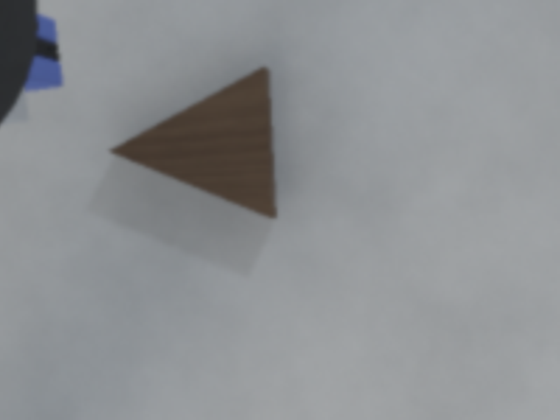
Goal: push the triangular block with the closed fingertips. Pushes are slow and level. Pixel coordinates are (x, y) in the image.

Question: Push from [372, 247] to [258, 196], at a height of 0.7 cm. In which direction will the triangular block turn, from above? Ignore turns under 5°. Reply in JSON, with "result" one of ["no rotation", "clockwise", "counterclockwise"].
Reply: {"result": "clockwise"}
